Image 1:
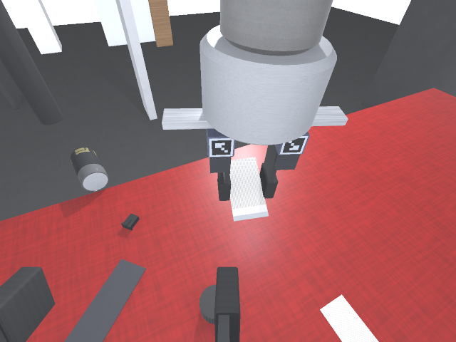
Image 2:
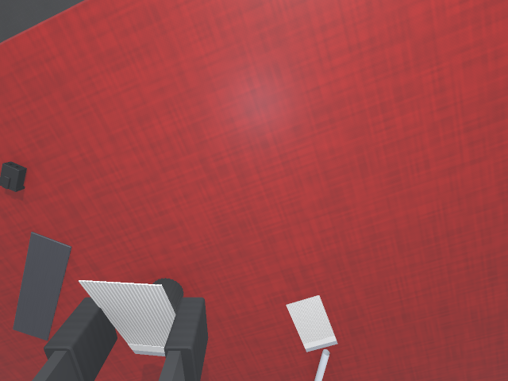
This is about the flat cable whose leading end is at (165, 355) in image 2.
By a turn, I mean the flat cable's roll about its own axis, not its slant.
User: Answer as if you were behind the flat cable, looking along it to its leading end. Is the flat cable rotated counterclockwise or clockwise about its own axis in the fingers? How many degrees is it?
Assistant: clockwise, 6°
